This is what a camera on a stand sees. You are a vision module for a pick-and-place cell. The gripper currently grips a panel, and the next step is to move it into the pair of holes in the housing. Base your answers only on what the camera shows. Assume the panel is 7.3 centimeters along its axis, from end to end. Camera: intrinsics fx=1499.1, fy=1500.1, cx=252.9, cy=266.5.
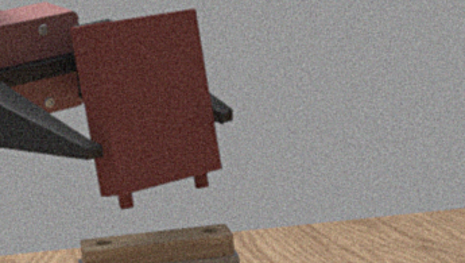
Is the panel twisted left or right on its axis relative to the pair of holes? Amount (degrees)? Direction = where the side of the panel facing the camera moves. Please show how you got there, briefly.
Across its tip, its midline runs from [122, 209] to [207, 186]
Matched to the pair of holes, that would run from [107, 208] to [223, 187]
So it's rolled about 36° right
=> 36° right
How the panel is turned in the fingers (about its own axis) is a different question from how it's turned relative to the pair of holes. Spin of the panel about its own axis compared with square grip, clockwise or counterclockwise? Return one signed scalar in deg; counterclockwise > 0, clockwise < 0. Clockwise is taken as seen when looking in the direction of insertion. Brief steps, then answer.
Across its tip, its midline runs from [122, 209] to [207, 186]
Square in the fingers, that would run from [115, 210] to [213, 186]
So it's rolled about 10° counterclockwise
=> 10
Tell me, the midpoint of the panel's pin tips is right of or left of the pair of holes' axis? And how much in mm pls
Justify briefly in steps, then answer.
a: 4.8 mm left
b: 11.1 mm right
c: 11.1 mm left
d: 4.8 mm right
Tip at [165, 197], pair of holes at [156, 236]
Gap along the axis ≈ 11.6 mm
Pushed straight in, it lands at [167, 225]
Its miss has a component of 12.0 px right
Scale that way ≈ 2.49 px/mm
Offset = 12.0 / 2.49 = 4.8 mm
=> d
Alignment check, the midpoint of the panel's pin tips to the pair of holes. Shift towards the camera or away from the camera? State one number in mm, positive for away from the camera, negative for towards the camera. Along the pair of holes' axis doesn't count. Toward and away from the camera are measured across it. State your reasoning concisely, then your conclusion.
Tip at [165, 197], pair of holes at [156, 236]
Gap along the axis ≈ 11.6 mm
Pushed straight in, it lands at [167, 225]
Its miss has a component of 10.7 px away from the camera
Scale that way ≈ 0.7 px/mm
Offset = 10.7 / 0.7 = 15.3 mm
=> -15.3
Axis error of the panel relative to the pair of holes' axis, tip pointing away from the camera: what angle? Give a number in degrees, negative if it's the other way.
-9
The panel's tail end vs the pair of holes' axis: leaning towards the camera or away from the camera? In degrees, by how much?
9° away
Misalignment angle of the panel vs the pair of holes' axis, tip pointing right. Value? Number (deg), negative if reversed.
6
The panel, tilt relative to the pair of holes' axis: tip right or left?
right
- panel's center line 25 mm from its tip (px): [155, 136]
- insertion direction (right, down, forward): [0.05, 0.95, 0.31]
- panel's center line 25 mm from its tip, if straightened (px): [161, 137]
